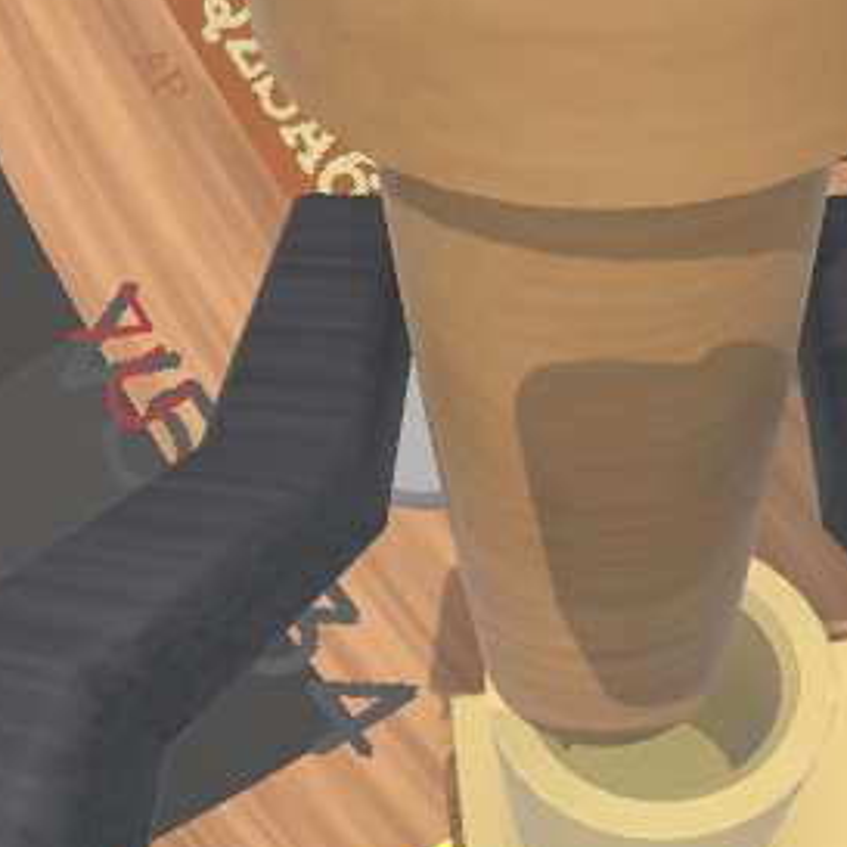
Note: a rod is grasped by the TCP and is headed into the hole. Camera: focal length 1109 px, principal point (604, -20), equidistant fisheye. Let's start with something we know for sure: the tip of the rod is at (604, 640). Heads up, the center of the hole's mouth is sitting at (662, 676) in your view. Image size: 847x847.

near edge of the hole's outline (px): (654, 786)
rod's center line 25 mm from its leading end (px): (604, 551)
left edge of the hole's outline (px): (540, 667)
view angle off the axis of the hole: 23°
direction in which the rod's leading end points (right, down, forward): [0.00, 0.83, 0.55]
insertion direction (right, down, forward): [-0.01, 0.85, 0.52]
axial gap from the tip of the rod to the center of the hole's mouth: 4 mm
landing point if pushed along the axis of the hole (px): (604, 652)
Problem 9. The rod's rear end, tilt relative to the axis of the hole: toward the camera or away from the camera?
toward
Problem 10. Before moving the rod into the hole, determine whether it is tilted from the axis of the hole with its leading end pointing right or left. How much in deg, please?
0°
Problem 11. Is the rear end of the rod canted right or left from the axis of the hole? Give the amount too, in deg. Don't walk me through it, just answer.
0°
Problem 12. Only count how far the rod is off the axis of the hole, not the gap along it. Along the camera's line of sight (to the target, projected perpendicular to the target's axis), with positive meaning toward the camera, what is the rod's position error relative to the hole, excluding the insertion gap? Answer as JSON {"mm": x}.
{"mm": -3}
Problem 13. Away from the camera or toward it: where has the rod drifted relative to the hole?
Away from it
